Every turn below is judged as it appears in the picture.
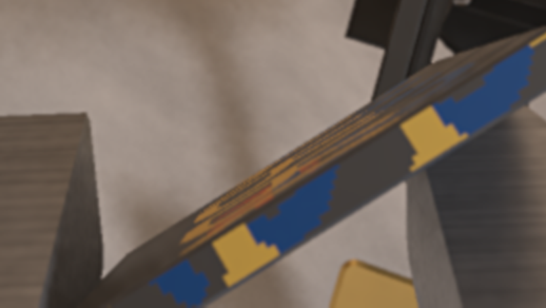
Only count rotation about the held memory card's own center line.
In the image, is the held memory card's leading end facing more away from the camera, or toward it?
Away
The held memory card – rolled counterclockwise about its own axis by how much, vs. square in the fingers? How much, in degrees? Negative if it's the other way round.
29
